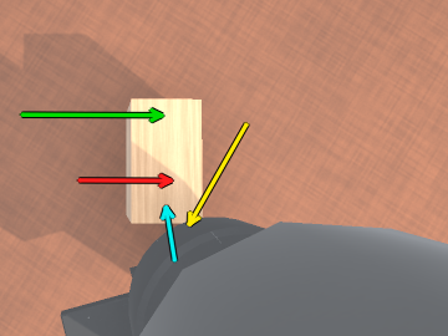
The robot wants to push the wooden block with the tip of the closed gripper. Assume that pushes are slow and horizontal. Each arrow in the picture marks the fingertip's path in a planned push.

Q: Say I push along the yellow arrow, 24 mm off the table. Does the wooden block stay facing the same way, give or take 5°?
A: No.
